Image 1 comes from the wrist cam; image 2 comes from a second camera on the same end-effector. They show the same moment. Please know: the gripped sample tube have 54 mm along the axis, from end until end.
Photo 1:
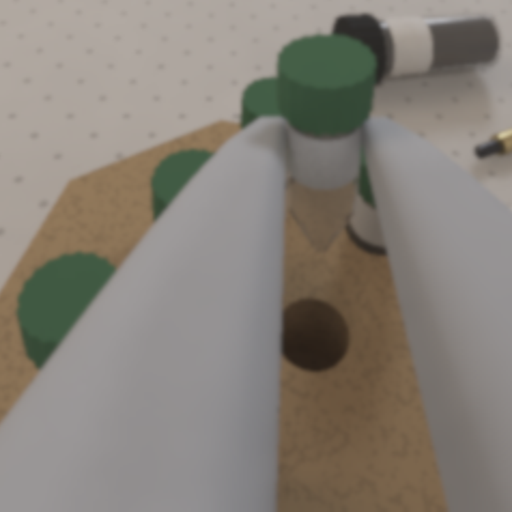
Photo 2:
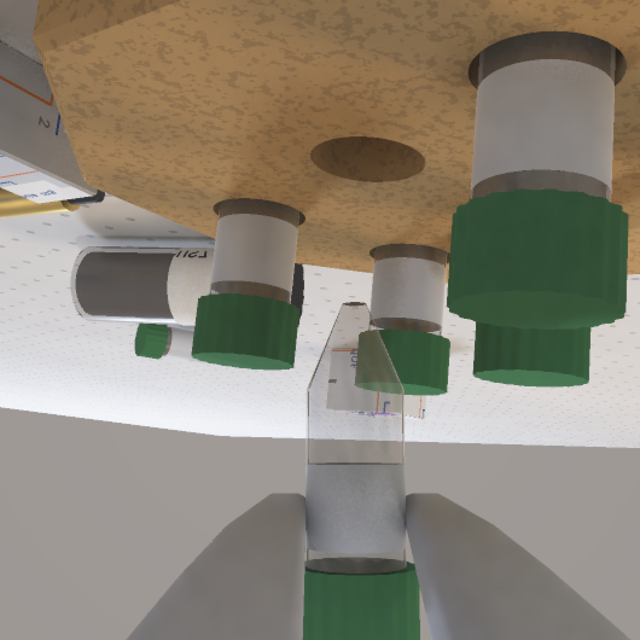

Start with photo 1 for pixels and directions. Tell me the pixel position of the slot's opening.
(312, 333)
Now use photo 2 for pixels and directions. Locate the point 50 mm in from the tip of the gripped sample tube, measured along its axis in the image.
(356, 611)
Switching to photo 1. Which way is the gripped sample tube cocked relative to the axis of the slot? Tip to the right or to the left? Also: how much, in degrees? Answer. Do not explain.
Right, 6°
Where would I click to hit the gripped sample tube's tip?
(320, 245)
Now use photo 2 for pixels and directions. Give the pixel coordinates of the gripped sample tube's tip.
(354, 304)
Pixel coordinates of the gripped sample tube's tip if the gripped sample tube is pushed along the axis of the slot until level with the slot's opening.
(365, 179)
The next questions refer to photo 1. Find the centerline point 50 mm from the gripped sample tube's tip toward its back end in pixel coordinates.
(325, 76)
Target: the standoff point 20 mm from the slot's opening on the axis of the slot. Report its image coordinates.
(321, 283)
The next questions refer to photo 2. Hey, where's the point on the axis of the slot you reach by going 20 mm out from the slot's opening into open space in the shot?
(357, 279)
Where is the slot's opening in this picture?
(367, 160)
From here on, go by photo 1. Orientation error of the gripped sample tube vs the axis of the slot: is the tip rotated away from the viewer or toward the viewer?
Toward
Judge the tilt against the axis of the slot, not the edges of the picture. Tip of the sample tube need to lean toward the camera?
No
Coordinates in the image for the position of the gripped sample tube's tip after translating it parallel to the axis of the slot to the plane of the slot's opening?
(311, 301)
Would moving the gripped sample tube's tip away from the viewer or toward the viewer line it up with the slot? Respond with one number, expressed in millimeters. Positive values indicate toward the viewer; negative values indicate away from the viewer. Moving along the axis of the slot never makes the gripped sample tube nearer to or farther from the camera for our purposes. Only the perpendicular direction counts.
8.4
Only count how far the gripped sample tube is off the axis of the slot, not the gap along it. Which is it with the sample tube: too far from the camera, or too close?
Too far from the camera, 8.4 mm.
